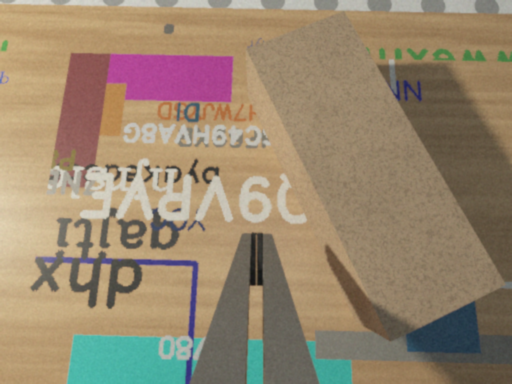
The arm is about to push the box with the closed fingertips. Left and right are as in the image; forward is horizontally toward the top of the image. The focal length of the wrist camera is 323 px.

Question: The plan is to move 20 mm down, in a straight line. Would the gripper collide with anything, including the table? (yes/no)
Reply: no

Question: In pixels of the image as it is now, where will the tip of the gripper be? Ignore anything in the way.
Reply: (256, 243)

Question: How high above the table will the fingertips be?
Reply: 10 mm
